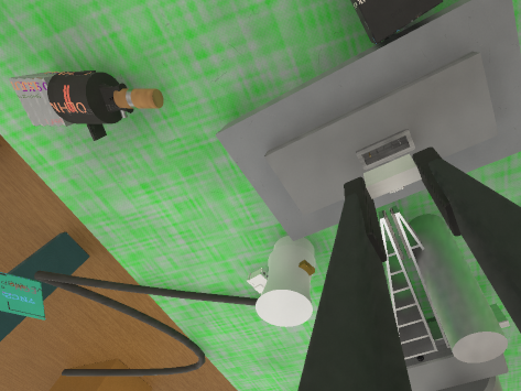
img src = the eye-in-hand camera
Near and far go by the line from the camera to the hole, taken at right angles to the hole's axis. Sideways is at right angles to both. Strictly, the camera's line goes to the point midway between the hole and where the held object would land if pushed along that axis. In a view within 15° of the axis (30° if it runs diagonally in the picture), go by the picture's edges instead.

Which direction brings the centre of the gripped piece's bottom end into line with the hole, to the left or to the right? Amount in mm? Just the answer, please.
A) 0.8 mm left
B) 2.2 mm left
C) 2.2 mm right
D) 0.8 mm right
C
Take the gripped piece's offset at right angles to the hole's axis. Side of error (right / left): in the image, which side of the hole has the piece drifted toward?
Left
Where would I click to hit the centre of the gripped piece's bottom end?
(388, 168)
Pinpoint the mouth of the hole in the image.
(385, 150)
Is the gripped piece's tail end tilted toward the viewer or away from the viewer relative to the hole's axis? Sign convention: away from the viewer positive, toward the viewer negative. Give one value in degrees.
0.0
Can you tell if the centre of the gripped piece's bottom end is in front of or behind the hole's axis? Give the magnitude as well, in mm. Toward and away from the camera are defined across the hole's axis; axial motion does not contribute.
5.0 mm behind
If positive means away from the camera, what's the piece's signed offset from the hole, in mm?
+5.0 mm
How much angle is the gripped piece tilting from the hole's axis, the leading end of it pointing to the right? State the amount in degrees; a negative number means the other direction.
0.0
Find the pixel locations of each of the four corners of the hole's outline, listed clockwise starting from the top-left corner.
(361, 155), (405, 135), (410, 146), (366, 165)
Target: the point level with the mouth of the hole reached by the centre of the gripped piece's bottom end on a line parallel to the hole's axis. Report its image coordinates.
(384, 160)
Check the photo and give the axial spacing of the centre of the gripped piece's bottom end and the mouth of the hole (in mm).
9.8
